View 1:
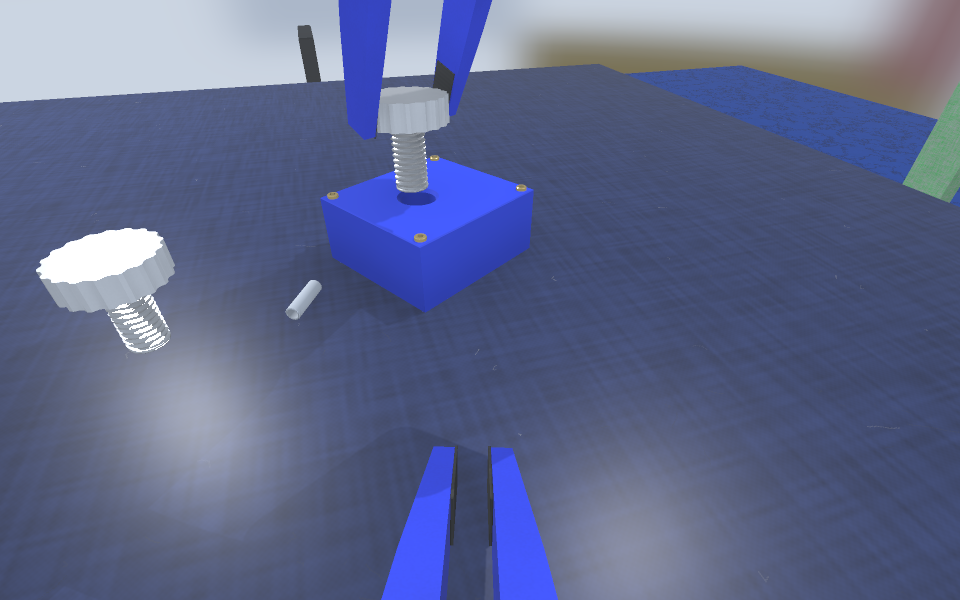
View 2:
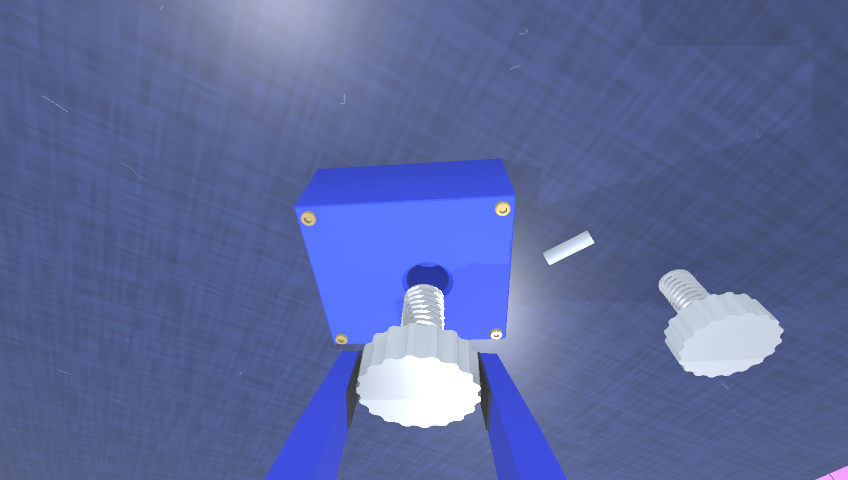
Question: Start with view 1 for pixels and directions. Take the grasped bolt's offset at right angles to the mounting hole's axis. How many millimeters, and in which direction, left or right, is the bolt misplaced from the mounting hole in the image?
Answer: 2.8 mm, left

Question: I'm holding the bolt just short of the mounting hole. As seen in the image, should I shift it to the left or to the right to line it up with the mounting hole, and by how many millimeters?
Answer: To the right, 2.8 mm

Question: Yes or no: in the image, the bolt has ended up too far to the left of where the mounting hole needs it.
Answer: Yes

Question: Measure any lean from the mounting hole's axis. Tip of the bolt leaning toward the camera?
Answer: Yes

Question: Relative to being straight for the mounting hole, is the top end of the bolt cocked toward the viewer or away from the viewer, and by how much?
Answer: Away from the viewer, 3°

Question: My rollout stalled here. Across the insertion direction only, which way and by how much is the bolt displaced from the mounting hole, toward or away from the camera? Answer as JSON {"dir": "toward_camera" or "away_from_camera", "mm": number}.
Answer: {"dir": "away_from_camera", "mm": 6.6}

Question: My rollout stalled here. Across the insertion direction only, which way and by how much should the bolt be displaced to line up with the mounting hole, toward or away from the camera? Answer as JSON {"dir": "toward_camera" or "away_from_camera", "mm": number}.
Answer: {"dir": "toward_camera", "mm": 6.6}

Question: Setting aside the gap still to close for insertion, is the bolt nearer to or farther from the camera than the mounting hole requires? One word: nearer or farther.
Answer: farther
